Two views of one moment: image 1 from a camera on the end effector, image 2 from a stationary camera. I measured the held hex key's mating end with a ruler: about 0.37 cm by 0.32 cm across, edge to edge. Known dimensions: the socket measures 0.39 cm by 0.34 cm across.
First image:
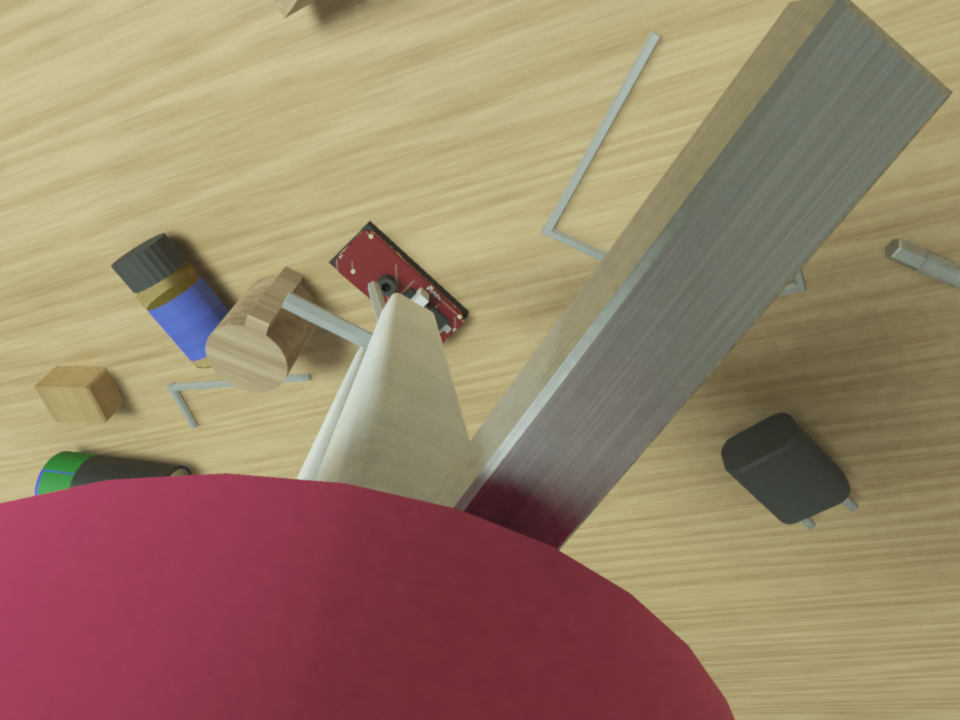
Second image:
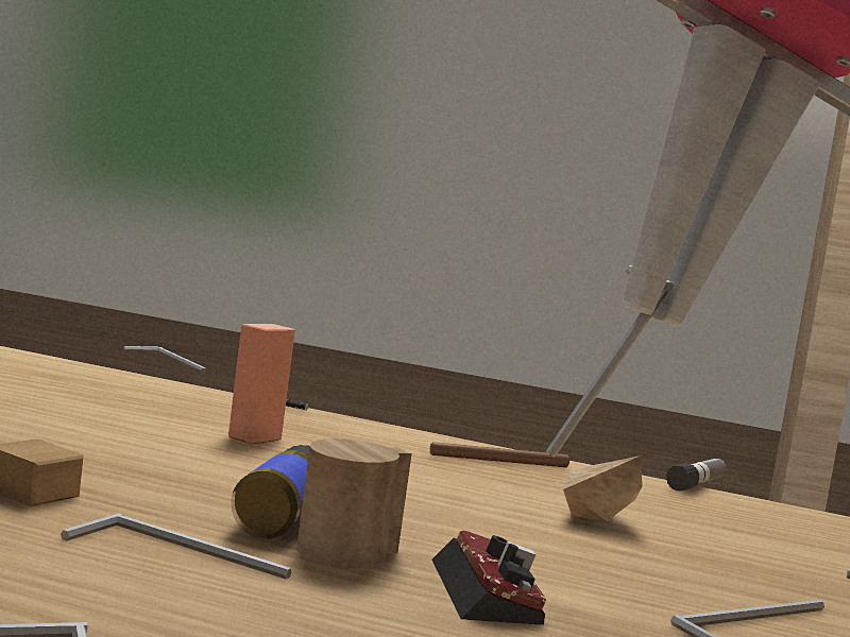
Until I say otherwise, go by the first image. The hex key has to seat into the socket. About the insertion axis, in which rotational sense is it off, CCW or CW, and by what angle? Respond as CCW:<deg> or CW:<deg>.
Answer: CCW:13
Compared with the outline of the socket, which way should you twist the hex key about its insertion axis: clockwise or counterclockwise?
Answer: Twist it clockwise.
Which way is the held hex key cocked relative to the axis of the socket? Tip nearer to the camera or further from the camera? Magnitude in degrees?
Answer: Further, 10°
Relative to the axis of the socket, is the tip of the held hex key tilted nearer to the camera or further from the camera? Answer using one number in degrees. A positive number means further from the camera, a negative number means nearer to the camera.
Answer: 10
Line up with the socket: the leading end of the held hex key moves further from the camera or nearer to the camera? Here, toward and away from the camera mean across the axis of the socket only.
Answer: Further
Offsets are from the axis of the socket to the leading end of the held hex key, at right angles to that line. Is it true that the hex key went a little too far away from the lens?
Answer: No
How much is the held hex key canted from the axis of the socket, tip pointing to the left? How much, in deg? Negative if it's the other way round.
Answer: 7
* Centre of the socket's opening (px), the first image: (386, 287)
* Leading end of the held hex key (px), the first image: (373, 286)
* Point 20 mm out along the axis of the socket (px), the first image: (381, 307)
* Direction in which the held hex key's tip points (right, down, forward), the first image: [-0.22, -0.31, 0.93]
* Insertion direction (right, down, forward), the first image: [-0.06, -0.44, 0.90]
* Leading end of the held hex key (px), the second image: (550, 454)
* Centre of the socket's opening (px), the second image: (501, 539)
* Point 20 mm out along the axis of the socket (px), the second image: (525, 484)
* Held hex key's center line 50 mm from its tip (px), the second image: (634, 330)
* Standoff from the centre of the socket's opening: 30.9 mm
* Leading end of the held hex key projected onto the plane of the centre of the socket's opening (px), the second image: (514, 538)
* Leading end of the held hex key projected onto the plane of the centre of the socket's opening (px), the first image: (381, 257)
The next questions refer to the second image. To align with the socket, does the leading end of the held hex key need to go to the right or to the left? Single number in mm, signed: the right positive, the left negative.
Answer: -3.7
